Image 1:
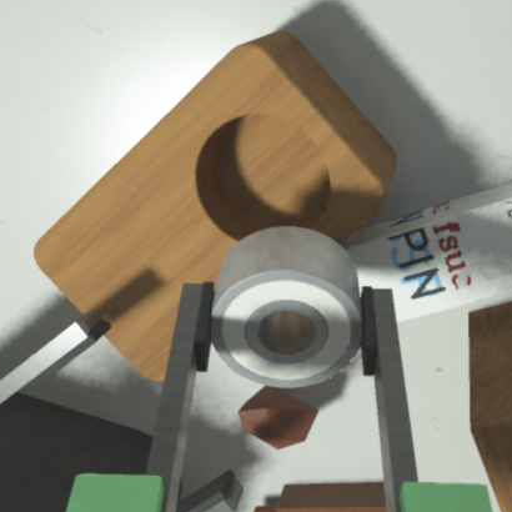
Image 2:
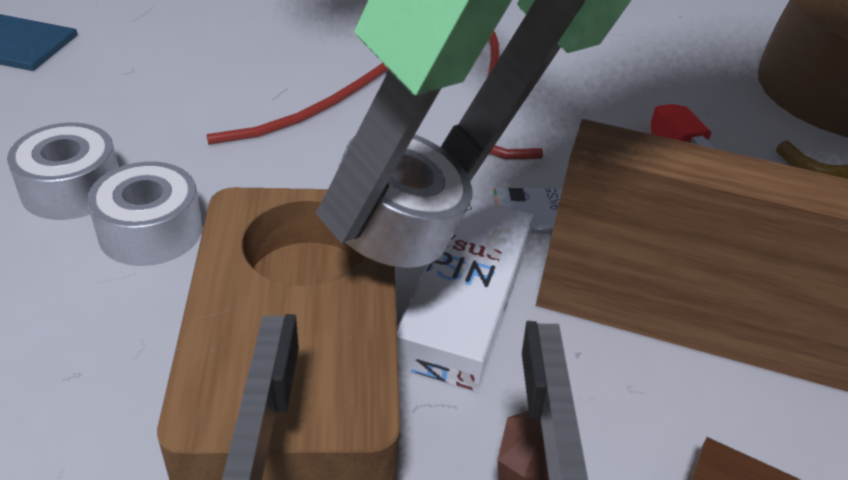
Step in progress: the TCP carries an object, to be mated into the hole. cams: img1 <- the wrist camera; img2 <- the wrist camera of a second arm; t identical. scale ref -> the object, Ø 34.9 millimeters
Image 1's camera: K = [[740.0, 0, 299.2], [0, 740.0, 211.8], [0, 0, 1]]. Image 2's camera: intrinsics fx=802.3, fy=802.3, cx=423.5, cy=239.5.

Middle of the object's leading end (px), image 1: (287, 285)
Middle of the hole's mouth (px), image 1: (261, 183)
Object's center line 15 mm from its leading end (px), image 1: (286, 325)
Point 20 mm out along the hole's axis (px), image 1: (239, 206)
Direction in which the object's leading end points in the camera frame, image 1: [0.00, -0.53, 0.85]
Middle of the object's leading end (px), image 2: (387, 219)
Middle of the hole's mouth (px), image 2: (306, 240)
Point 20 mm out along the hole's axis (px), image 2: (303, 185)
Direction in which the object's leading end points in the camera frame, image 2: [-0.36, 0.69, 0.62]
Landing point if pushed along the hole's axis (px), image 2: (386, 258)
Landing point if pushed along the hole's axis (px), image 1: (300, 263)
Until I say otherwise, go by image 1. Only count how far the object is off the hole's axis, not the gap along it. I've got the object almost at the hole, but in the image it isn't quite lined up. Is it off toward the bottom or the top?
bottom
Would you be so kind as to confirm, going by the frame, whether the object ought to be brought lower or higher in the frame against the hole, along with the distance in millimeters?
Higher, 22 mm
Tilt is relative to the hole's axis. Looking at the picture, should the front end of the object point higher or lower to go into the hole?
lower
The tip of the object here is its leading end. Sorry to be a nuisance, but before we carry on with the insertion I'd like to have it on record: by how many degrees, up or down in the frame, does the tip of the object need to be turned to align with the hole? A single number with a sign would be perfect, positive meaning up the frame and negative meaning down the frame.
-13°
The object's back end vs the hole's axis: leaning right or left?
Right
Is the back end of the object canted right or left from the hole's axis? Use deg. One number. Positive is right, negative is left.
11
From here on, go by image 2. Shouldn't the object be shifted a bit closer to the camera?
No
